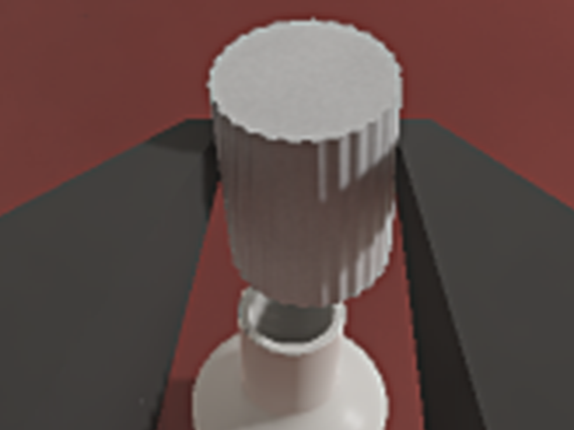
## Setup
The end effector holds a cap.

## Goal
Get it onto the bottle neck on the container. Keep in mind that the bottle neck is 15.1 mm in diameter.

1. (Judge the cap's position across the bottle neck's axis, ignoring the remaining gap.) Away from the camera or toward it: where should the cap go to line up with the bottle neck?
Toward it

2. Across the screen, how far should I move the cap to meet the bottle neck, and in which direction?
2.3 mm to the left

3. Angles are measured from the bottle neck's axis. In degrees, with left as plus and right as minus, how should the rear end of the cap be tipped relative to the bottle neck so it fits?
-3.2°
